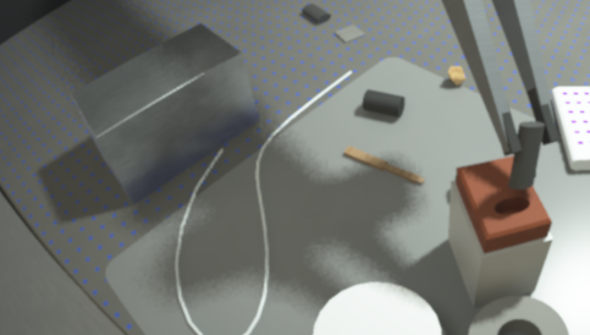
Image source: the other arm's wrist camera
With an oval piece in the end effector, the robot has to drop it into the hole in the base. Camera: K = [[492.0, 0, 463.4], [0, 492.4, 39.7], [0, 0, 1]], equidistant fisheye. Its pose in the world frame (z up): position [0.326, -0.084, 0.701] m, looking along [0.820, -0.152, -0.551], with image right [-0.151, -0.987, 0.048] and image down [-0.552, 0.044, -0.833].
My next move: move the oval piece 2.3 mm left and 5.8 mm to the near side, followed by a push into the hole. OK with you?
Not yet. Swing the oval piece's upper end 30° to the near side, pivoting on its leading end. Turn it 29° clockwise, as seen from its upper end. Then make that move, and slide it straight in.

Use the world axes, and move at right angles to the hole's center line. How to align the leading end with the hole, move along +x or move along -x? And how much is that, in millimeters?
4.5 mm -x

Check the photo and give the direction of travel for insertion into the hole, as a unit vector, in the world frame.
[0.00, 0.00, -1.00]

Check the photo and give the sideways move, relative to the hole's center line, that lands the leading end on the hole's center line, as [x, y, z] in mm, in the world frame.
[-4.5, 4.3, 0.0]

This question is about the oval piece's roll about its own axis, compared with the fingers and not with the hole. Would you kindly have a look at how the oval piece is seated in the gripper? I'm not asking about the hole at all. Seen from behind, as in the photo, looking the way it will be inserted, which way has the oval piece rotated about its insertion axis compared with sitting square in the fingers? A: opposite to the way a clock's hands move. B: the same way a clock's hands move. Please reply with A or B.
A

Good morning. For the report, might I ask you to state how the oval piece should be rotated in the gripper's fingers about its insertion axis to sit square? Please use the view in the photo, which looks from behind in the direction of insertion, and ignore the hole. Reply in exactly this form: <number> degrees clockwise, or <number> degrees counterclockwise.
14 degrees clockwise

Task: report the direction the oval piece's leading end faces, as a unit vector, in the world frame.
[-0.47, 0.18, -0.86]
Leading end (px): (521, 185)
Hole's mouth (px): (512, 205)
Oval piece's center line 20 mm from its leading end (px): (527, 147)
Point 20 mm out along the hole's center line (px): (517, 181)
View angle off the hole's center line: 38°
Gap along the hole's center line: 11.0 mm
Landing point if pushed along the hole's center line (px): (518, 198)
